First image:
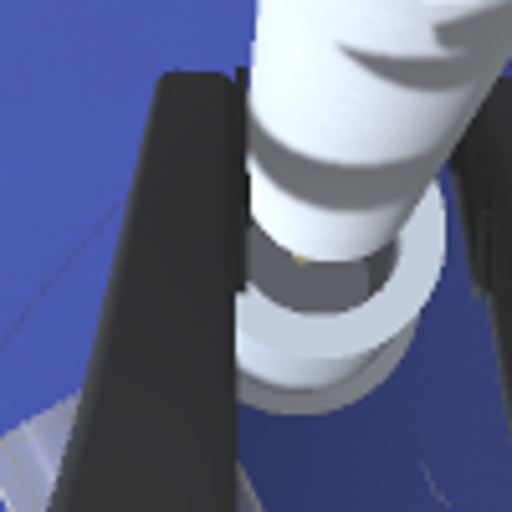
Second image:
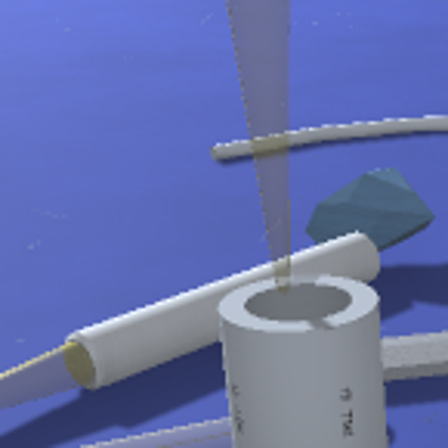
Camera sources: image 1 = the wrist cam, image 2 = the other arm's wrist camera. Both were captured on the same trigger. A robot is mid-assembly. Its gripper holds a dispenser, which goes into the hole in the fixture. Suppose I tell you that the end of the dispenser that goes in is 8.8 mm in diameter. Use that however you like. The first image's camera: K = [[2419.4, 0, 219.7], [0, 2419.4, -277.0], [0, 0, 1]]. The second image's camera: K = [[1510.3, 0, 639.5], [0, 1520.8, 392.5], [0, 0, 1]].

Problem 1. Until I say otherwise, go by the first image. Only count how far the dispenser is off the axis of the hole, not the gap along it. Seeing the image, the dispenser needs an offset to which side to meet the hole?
The right
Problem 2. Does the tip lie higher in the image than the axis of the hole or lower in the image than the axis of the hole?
Lower
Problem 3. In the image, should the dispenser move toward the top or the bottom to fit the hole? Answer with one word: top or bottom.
top
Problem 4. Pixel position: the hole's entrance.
(318, 227)
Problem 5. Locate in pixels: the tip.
(302, 253)
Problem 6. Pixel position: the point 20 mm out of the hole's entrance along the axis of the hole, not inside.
(330, 194)
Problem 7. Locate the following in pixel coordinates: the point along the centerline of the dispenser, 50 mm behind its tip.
(334, 161)
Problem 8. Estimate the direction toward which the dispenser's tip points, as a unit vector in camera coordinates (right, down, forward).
[-0.01, 0.32, 0.95]
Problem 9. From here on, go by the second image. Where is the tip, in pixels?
(283, 291)
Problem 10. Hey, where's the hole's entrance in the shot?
(299, 302)
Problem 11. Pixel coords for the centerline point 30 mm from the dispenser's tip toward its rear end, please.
(264, 72)
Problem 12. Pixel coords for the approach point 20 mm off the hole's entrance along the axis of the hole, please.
(286, 159)
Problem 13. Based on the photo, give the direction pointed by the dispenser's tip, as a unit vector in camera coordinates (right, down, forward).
[-0.01, 0.91, 0.41]
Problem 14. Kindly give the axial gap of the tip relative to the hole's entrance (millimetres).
1.1 mm
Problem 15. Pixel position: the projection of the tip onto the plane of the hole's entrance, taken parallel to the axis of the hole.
(284, 298)
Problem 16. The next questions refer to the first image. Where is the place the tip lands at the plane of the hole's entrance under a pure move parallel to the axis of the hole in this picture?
(302, 255)
